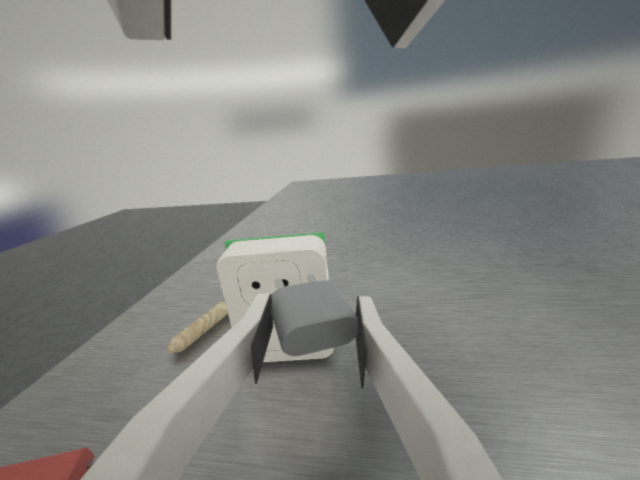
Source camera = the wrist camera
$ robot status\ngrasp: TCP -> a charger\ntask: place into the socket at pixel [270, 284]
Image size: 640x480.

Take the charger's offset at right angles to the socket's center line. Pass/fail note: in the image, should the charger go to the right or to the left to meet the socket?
To the left
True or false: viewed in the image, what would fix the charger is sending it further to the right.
False
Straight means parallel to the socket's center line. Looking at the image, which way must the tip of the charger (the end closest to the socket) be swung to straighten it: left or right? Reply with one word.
right
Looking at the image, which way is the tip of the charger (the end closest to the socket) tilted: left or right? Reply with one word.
left
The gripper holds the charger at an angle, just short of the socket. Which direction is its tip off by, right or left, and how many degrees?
Left, 20 degrees
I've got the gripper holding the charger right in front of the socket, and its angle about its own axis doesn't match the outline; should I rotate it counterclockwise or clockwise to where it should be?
Rotate it 6° counterclockwise.
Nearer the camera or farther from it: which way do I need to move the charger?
Farther from it.
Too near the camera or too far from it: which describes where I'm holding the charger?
Too near the camera.
